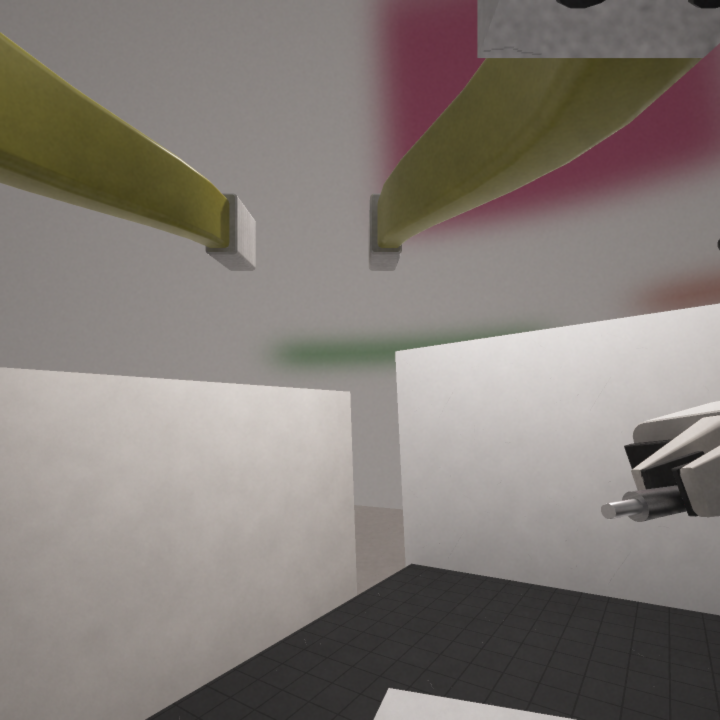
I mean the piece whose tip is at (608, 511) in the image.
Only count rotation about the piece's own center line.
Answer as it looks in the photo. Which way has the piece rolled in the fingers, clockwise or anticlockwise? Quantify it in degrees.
anticlockwise, 16°
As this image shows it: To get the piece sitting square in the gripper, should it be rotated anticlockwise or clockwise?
clockwise
